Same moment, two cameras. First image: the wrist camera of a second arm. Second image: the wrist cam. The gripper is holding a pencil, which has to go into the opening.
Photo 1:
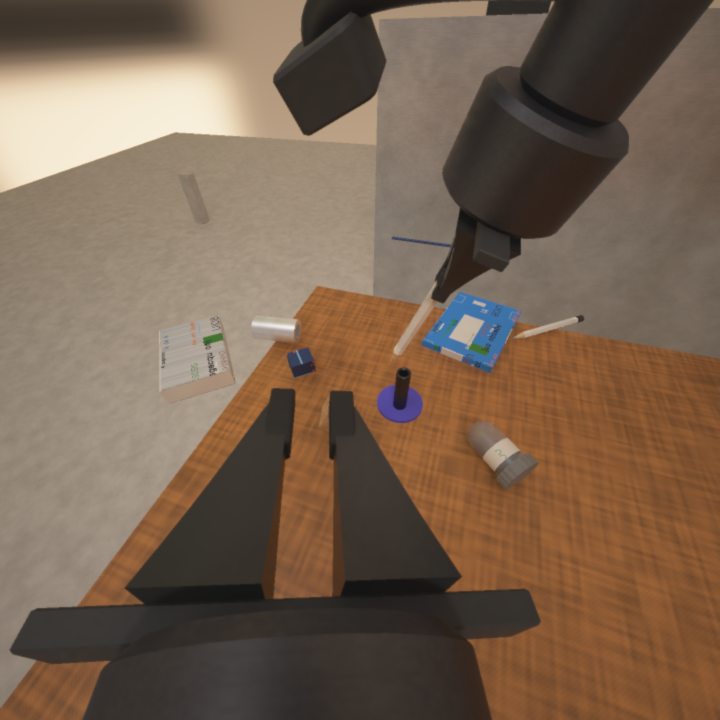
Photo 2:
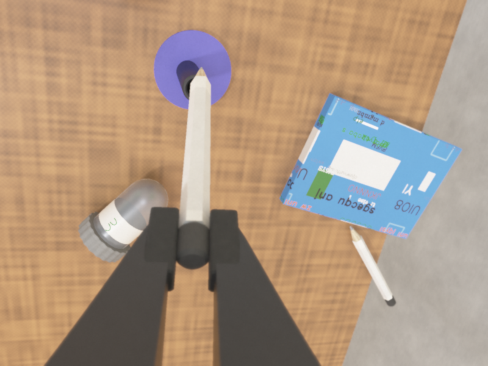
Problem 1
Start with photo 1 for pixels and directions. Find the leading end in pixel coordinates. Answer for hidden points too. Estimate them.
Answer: (392, 360)
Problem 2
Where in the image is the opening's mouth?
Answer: (403, 372)
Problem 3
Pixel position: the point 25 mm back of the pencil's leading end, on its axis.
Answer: (402, 344)
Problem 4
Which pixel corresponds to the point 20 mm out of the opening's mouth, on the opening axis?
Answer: (405, 356)
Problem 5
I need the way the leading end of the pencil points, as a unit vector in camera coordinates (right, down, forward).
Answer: [-0.24, 0.50, 0.83]
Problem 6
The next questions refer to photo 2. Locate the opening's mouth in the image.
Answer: (196, 88)
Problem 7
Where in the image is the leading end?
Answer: (201, 67)
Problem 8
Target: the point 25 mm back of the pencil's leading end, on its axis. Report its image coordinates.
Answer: (200, 96)
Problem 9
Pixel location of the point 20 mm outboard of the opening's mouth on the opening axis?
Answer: (201, 98)
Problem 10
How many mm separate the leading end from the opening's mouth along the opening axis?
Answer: 11.6 mm
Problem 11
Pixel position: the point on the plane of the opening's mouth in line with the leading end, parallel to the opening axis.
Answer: (198, 64)
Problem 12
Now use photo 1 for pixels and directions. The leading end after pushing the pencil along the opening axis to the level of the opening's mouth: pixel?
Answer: (391, 369)
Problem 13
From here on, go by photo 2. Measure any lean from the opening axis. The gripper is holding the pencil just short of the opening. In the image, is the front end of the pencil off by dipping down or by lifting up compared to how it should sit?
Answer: up
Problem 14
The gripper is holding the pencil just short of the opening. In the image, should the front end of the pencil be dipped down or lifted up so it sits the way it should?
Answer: down
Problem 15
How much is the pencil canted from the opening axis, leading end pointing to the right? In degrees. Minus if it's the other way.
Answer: 8
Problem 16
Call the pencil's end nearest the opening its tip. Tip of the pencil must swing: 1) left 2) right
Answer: 1
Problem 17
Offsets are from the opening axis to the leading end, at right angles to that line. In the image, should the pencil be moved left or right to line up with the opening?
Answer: Left
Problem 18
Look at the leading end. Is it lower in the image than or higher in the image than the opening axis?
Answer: Higher
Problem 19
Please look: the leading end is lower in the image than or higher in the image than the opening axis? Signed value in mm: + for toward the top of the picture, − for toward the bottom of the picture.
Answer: 11.5
